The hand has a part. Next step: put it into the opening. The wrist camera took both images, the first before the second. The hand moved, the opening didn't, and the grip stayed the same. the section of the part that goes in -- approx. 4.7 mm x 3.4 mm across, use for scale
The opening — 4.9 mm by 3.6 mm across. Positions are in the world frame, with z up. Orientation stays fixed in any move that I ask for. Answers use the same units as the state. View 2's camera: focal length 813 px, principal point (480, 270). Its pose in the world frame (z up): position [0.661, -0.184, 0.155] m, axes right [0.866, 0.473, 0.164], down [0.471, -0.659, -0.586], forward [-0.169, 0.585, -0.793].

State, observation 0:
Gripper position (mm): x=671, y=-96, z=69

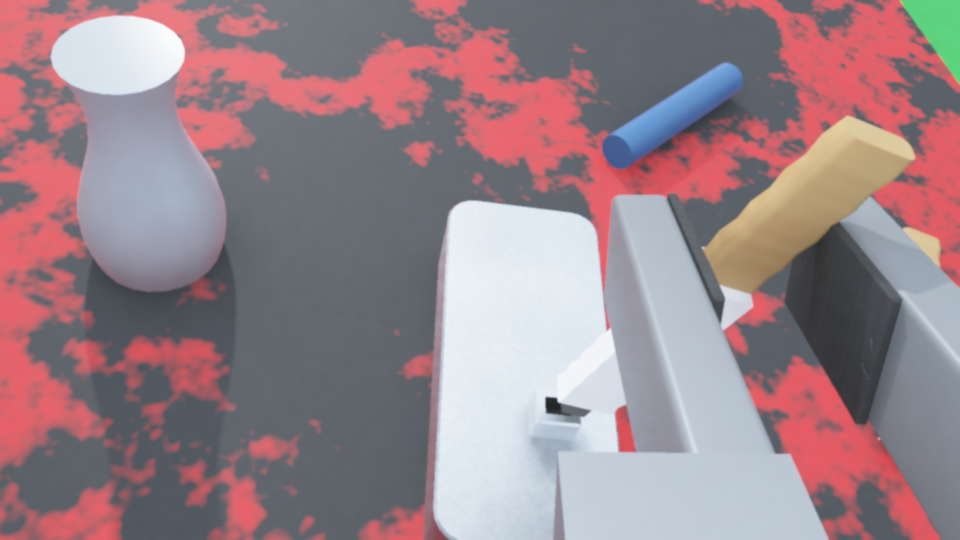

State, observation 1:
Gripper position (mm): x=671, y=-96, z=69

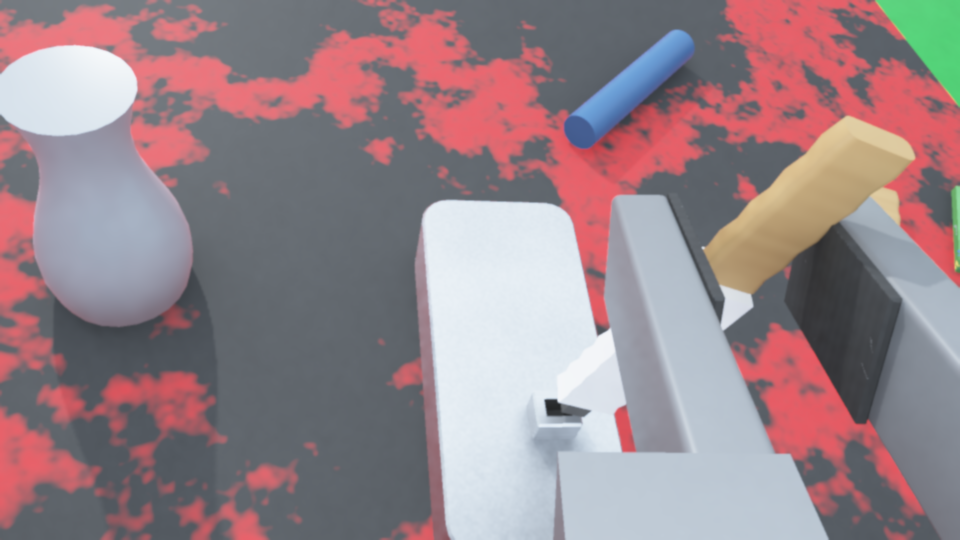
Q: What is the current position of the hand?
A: x=671, y=-96, z=69
